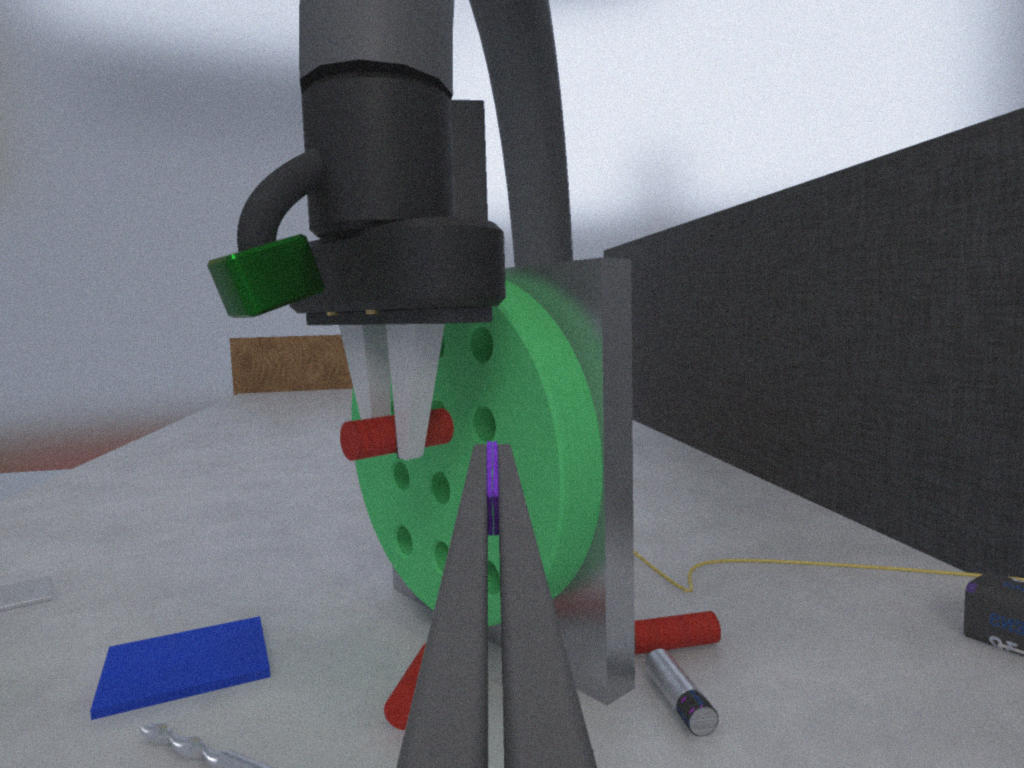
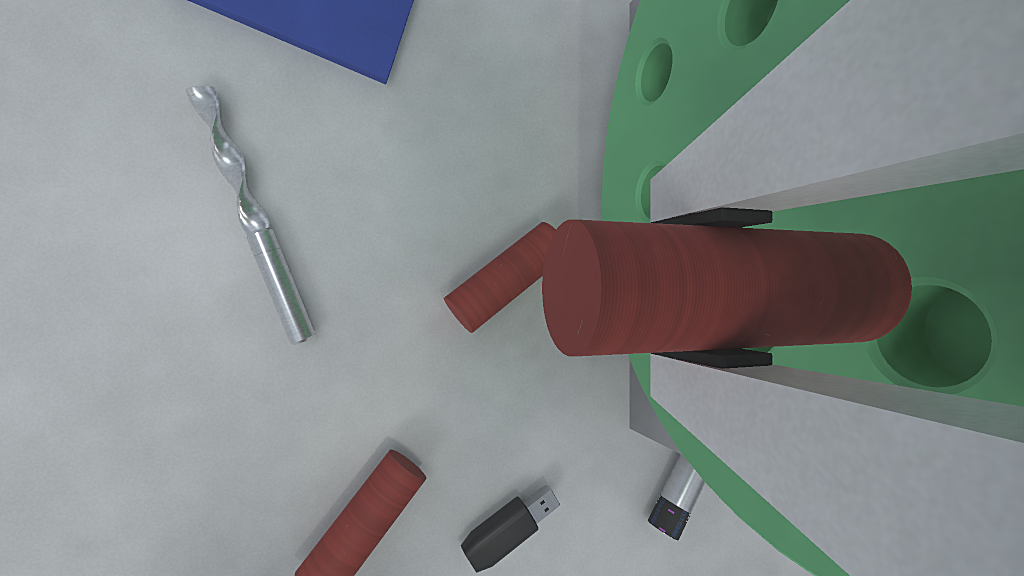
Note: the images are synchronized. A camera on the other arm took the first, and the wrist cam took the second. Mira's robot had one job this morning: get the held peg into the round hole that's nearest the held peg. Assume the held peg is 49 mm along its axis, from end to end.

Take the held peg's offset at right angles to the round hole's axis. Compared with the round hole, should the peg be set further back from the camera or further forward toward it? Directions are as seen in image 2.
Further back
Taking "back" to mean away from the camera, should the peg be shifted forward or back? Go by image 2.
back
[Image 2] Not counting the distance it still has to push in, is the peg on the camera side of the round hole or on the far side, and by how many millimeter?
On the camera side, 1.3 mm.
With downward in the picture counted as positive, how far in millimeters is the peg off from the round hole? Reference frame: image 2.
-8.0 mm
